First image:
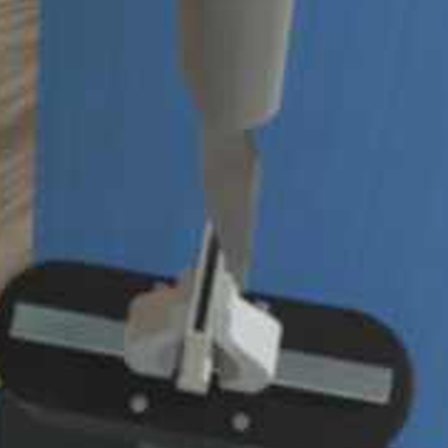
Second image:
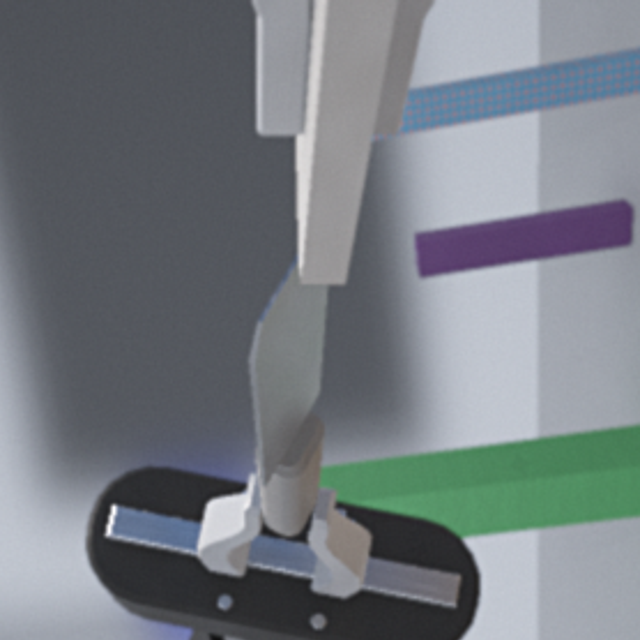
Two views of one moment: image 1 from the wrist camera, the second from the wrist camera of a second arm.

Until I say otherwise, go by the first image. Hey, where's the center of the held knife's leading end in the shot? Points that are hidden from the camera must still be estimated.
(223, 250)
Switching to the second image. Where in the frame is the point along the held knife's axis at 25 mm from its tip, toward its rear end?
(291, 342)
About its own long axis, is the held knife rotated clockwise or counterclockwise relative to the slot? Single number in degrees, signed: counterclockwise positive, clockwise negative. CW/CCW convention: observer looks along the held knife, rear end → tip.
29.4
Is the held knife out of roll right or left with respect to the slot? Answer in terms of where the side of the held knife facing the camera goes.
left
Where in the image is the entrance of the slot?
(319, 176)
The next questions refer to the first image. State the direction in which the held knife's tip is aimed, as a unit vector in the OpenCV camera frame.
[0.03, 0.24, 0.97]
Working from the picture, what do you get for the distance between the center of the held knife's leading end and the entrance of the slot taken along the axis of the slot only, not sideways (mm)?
23
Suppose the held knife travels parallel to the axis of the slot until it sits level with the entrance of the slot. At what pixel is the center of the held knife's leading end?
(218, 280)
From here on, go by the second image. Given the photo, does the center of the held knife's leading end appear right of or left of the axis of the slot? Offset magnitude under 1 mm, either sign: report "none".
left
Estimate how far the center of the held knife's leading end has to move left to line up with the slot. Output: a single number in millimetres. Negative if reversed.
-3
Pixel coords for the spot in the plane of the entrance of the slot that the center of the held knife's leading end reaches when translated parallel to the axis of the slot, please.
(298, 176)
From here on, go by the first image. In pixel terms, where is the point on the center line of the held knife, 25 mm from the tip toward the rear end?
(224, 208)
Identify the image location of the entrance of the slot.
(208, 278)
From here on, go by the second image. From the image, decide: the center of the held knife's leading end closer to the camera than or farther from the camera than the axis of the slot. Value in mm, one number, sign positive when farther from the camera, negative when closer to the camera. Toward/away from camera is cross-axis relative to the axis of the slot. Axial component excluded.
0
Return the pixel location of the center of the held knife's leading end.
(291, 269)
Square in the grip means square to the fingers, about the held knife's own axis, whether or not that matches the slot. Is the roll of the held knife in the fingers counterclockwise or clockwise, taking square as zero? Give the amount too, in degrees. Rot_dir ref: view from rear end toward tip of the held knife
17.1° counterclockwise
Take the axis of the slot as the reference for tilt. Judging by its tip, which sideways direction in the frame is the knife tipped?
Left
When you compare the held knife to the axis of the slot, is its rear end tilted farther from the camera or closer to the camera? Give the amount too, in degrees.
0.3° farther
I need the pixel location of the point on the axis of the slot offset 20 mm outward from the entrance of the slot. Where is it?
(310, 260)
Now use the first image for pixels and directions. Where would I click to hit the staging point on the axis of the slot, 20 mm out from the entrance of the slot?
(210, 252)
